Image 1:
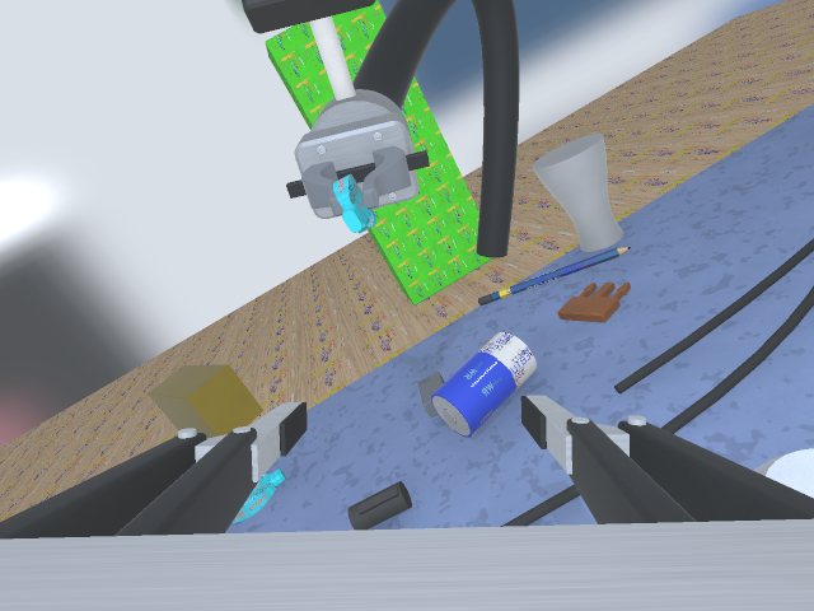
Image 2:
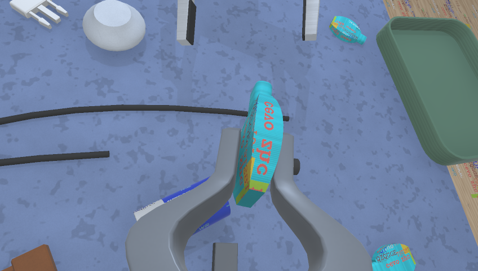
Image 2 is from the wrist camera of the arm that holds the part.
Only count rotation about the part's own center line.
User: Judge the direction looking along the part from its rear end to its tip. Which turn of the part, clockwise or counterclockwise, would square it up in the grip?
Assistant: Counterclockwise
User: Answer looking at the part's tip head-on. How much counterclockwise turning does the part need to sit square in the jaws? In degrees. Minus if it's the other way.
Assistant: -15
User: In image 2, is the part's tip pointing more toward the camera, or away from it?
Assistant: Away
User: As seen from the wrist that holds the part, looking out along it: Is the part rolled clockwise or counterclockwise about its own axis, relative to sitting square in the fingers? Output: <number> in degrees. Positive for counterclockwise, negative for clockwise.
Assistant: -15
